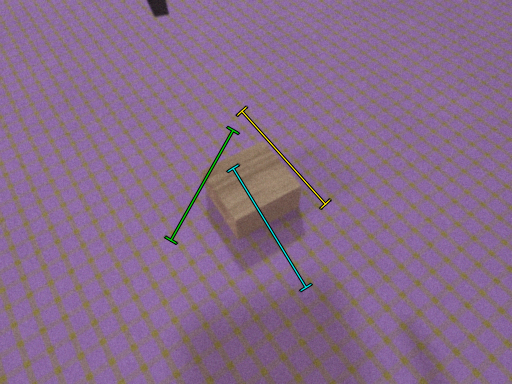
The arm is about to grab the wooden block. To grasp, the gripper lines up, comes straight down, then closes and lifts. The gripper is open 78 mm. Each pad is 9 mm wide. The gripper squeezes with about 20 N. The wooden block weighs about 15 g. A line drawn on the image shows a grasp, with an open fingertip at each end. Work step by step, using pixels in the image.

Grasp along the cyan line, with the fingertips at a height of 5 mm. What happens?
Open fingertips: (233, 168) and (305, 287)
Way in: clear.
The fingers overlap it by 14 mm from their tips.
Width at the pads: 35 mm
Once gripped, the pads press on it head-on.
Weight: about 15 g
Center of mass: (251, 188), 1 mm horizontally from the middle of where it's gripped
The pads can hold that.
Answer: It's held firmly, and lifts cleanly.
